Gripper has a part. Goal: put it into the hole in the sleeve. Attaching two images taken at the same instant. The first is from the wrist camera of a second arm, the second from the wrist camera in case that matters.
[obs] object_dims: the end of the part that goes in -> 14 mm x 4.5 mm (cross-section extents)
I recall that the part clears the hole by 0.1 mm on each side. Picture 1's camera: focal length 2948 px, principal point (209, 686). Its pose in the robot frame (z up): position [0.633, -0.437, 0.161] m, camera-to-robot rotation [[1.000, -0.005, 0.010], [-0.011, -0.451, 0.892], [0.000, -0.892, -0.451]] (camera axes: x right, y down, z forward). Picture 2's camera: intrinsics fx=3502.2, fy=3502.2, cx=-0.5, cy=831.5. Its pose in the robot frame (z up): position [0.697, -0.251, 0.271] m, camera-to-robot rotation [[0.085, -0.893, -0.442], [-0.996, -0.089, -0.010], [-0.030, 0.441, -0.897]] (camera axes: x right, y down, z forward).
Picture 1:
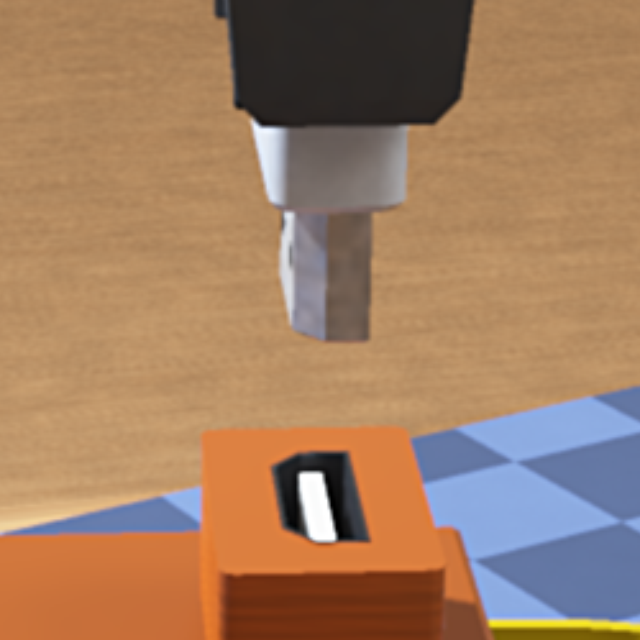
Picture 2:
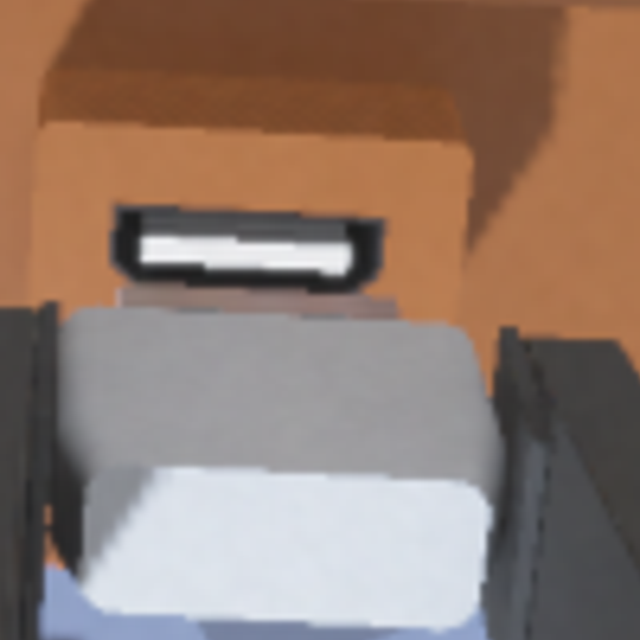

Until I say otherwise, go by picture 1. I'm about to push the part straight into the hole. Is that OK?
Yes. It's lined up and straight, so guide it straight in.
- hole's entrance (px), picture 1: (317, 496)
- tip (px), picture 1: (322, 304)
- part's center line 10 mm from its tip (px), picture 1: (325, 148)
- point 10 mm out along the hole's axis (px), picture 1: (320, 348)
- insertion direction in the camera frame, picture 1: [0.00, 0.89, 0.45]
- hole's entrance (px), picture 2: (245, 258)
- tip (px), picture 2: (254, 331)
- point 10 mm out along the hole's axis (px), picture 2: (252, 315)
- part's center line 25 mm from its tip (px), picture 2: (278, 506)
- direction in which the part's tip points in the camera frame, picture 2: [0.02, -0.44, 0.90]
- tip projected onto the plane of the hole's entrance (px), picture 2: (246, 257)
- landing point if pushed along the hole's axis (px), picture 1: (318, 496)
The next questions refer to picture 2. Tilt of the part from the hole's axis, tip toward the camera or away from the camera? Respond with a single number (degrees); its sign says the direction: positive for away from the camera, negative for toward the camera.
0
